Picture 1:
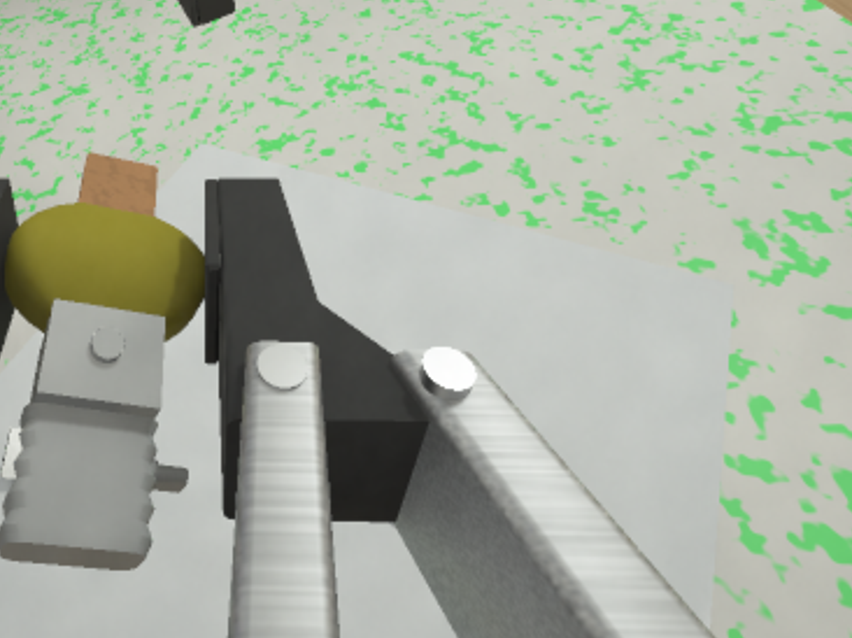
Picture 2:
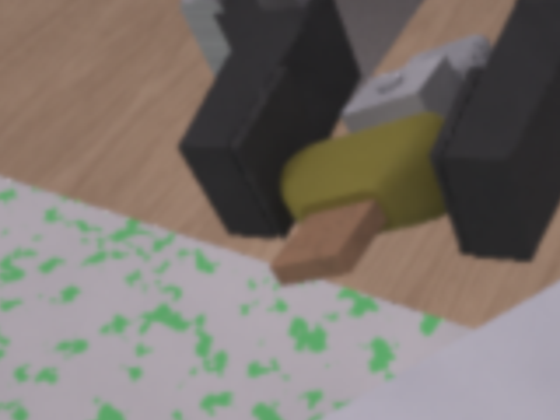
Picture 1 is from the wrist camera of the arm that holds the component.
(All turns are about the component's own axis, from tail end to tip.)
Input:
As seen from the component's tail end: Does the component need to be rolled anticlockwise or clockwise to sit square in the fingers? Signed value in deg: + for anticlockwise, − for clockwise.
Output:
17
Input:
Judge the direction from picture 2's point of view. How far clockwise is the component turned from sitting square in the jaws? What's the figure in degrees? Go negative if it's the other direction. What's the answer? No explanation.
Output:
-17
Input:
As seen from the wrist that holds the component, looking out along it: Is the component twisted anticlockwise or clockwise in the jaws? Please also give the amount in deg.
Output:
17° clockwise
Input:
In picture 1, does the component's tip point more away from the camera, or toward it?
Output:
Away
